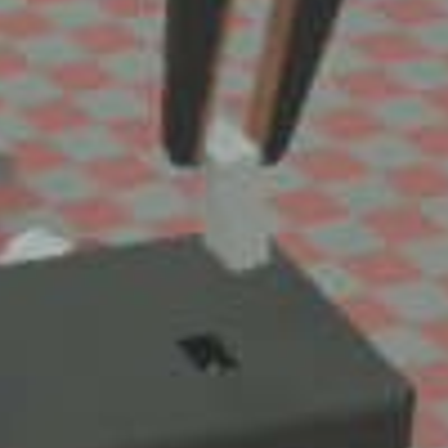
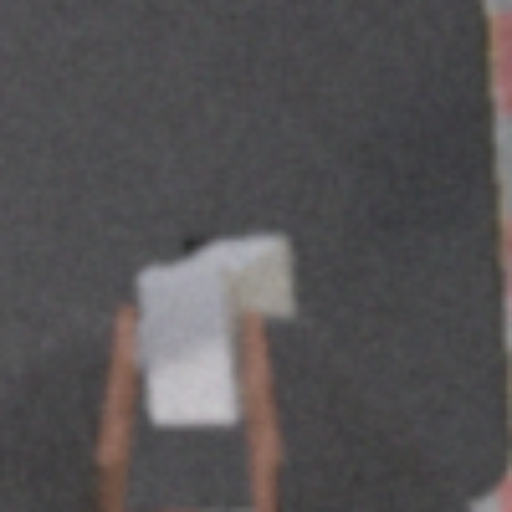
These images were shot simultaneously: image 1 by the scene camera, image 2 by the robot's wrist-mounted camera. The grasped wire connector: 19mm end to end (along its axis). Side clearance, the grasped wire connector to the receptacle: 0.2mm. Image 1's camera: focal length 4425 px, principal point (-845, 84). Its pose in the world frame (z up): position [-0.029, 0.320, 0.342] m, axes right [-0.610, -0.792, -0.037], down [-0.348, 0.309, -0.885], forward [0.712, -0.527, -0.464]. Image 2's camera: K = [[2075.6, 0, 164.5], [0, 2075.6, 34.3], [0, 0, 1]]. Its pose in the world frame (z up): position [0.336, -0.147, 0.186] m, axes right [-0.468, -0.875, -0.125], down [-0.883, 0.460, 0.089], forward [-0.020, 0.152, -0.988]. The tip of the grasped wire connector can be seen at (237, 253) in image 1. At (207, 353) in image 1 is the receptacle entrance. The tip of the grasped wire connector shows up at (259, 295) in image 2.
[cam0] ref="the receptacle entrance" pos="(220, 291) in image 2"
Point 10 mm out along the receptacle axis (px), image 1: (212, 291)
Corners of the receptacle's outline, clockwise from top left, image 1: (173, 339), (212, 333), (241, 366), (202, 373)
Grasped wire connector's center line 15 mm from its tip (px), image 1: (225, 163)
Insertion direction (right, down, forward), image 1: [0.04, 0.89, 0.46]
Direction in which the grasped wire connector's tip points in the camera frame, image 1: [0.23, 0.85, 0.47]
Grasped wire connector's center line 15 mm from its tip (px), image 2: (202, 336)
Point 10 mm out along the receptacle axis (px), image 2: (208, 317)
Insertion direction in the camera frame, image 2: [0.13, -0.09, 0.99]
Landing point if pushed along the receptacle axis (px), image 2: (272, 260)
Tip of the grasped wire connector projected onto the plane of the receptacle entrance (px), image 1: (229, 339)
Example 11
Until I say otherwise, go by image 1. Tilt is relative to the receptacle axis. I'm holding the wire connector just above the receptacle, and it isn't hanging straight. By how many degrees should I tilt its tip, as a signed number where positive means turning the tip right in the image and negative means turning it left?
-10°
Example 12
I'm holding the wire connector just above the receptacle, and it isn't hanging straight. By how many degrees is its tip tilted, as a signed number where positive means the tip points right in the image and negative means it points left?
10°
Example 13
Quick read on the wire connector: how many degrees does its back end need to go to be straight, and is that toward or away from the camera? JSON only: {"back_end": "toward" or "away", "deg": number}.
{"back_end": "away", "deg": 4}
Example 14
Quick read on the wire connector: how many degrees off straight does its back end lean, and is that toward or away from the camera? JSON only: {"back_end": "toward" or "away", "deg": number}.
{"back_end": "toward", "deg": 4}
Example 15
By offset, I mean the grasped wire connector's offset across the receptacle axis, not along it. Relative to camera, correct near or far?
Near
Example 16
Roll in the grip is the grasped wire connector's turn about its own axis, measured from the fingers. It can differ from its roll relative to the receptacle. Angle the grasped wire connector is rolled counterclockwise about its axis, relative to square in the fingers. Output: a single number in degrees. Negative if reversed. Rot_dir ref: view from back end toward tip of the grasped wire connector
6
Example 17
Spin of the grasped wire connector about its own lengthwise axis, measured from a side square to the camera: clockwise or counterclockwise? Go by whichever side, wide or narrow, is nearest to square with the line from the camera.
Counterclockwise
